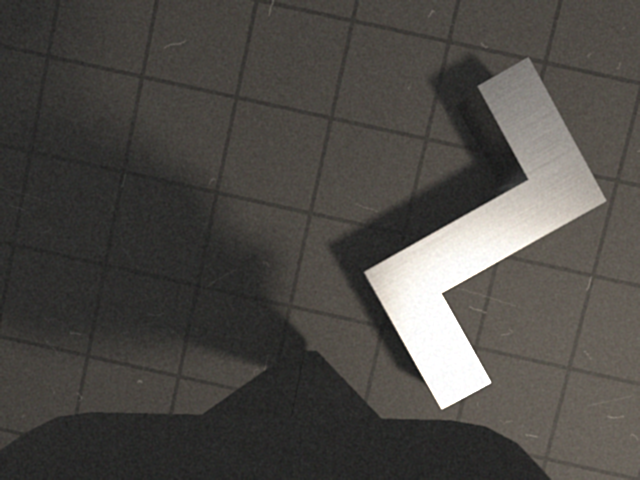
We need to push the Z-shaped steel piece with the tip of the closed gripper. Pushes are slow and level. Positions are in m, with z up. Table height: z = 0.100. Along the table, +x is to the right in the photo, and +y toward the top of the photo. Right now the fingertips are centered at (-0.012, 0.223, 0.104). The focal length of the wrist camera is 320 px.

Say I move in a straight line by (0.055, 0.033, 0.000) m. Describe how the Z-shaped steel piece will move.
It slides, and turns counterclockwise by about 10° (seen from above).

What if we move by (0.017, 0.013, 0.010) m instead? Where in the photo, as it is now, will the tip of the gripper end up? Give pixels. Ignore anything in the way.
(350, 341)
